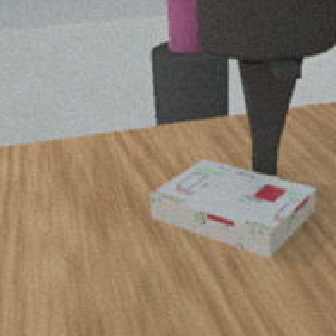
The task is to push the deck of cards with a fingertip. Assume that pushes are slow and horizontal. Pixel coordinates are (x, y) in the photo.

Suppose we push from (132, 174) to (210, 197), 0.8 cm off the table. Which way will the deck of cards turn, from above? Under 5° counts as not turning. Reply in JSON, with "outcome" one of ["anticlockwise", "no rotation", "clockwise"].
{"outcome": "no rotation"}
